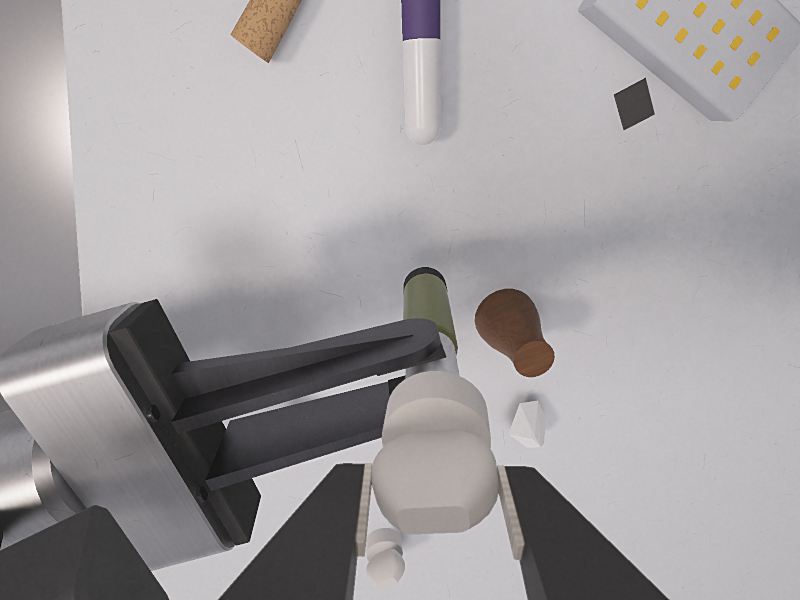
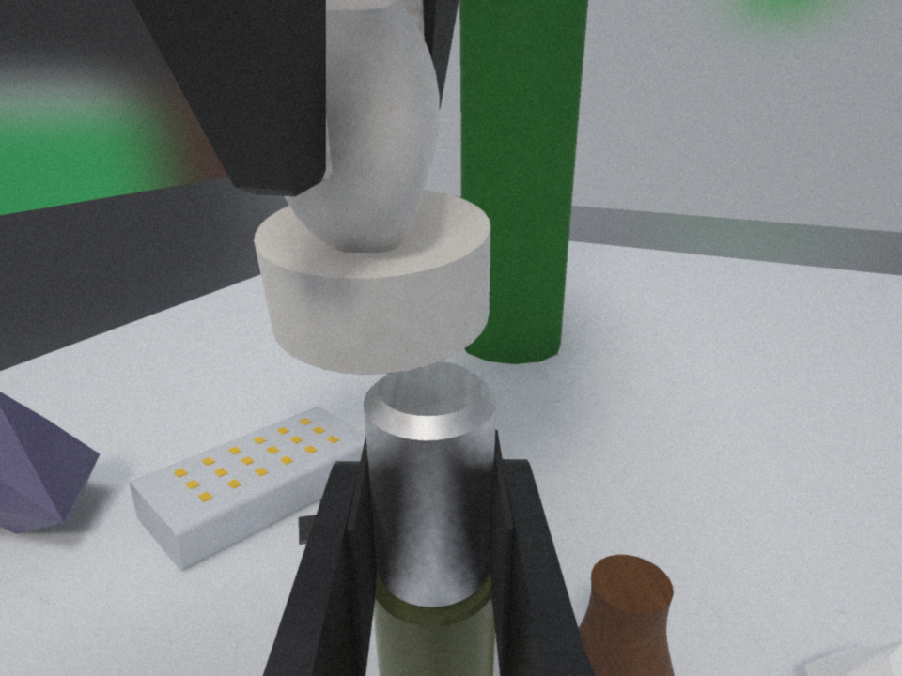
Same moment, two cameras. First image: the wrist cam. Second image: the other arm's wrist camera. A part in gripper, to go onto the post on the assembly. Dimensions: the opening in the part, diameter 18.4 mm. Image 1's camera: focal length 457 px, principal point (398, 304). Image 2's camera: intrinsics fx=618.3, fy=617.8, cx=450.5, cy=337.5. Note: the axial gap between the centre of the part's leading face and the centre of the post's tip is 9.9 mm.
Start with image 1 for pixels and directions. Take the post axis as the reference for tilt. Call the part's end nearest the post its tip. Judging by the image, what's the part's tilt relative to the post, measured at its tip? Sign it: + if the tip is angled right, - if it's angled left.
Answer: 4.5°
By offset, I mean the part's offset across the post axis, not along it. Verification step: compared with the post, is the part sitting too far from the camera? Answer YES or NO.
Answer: NO
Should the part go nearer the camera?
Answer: No
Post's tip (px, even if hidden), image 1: (435, 407)
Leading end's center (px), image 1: (436, 412)
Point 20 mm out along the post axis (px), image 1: (439, 457)
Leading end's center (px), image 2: (381, 313)
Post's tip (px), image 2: (429, 386)
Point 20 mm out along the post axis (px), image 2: (426, 237)
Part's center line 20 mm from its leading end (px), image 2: (367, 149)
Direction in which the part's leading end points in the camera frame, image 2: [0.02, 0.84, 0.54]
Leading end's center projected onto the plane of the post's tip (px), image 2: (386, 381)
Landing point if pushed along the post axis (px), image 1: (434, 390)
